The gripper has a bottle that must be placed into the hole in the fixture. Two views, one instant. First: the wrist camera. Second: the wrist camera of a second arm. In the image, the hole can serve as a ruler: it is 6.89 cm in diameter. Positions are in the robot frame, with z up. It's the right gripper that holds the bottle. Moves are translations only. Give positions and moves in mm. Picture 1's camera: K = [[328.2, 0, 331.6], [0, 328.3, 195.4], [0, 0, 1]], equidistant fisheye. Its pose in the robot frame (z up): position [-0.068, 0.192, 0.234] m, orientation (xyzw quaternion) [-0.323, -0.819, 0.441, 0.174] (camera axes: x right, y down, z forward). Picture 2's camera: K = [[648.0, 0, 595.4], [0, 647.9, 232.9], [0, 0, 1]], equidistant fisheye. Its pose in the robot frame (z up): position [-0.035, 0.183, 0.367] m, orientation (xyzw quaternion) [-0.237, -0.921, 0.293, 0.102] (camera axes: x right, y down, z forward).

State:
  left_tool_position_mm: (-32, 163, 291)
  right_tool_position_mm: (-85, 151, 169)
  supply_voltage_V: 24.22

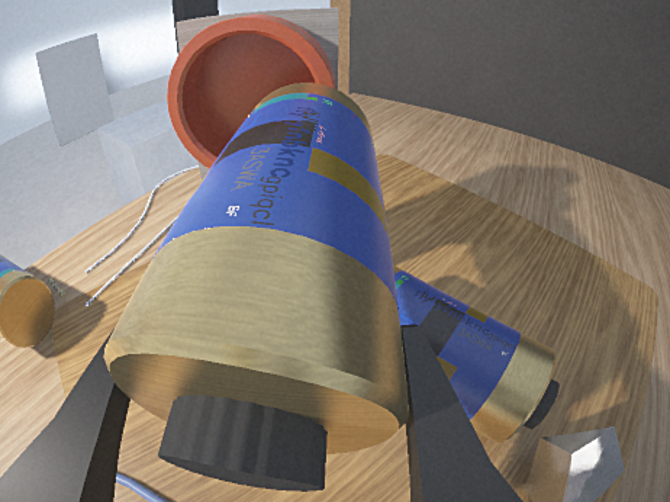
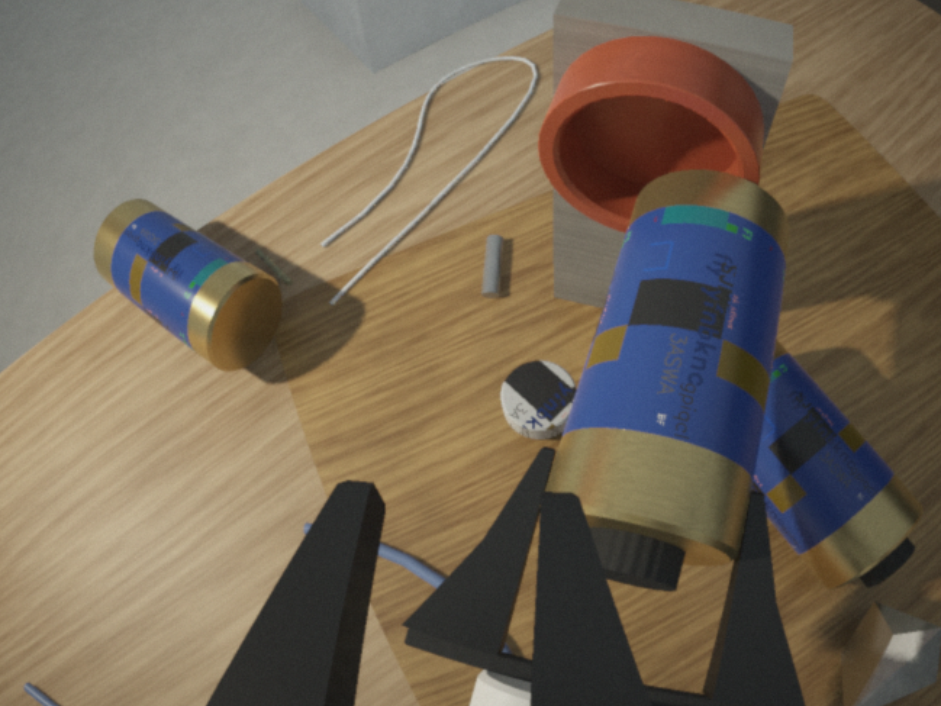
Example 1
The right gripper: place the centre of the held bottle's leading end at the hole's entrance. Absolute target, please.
(-65, 130, 189)
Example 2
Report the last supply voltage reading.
24.22 V
